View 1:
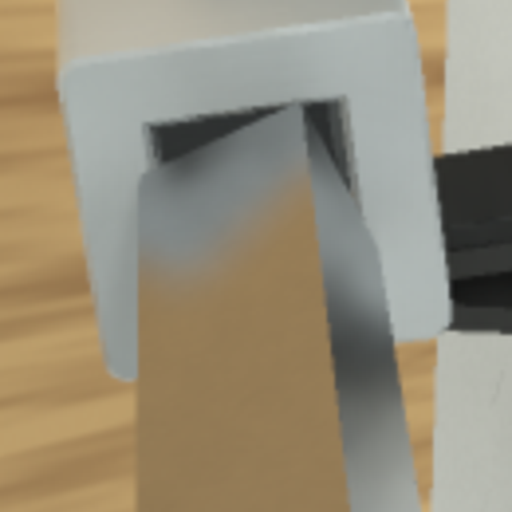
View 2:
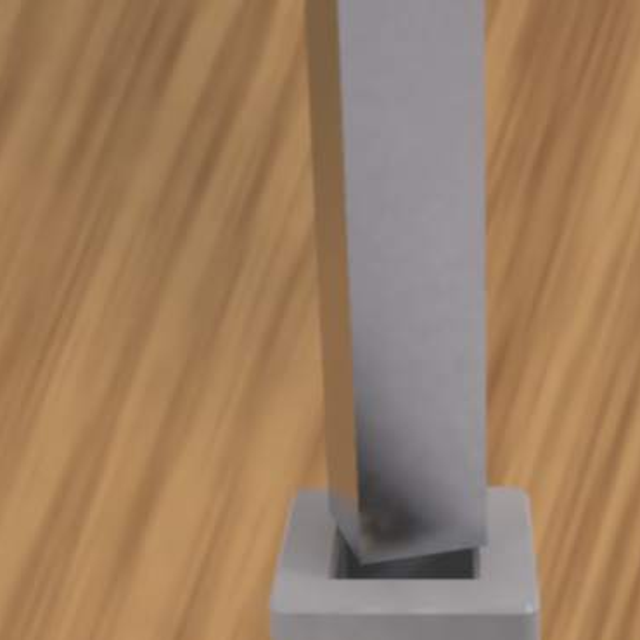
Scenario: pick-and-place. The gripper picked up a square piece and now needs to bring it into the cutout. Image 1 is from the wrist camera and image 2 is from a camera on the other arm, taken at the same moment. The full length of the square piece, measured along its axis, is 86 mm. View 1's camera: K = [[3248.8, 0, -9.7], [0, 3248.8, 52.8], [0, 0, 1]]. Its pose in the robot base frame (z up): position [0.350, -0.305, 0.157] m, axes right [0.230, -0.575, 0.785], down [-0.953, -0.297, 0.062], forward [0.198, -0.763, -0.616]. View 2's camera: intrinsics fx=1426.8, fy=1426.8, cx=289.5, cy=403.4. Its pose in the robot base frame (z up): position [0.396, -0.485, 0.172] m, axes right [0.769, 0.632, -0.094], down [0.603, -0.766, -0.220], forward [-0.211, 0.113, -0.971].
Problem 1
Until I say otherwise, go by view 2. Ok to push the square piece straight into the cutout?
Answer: Not yet. Turn the square piece 18° clockwise, as seen from its tail end. Then guide it straight in.
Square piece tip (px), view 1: (259, 213)
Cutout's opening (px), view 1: (257, 203)
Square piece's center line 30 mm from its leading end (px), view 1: (276, 432)
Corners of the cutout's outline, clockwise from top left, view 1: (150, 129), (339, 102), (362, 275), (176, 301)
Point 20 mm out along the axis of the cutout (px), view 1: (279, 338)
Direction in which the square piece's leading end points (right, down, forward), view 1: [0.05, -0.35, 0.94]
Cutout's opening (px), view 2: (406, 542)
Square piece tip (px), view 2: (405, 527)
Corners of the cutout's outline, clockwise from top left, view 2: (343, 511), (472, 511), (474, 576), (334, 576)
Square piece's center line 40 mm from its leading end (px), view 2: (392, 68)
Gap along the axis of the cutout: 1.6 mm
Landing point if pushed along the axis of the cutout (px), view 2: (405, 542)
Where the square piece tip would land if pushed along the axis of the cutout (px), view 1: (257, 203)
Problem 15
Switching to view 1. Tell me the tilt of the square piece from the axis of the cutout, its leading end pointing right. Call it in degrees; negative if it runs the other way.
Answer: 2
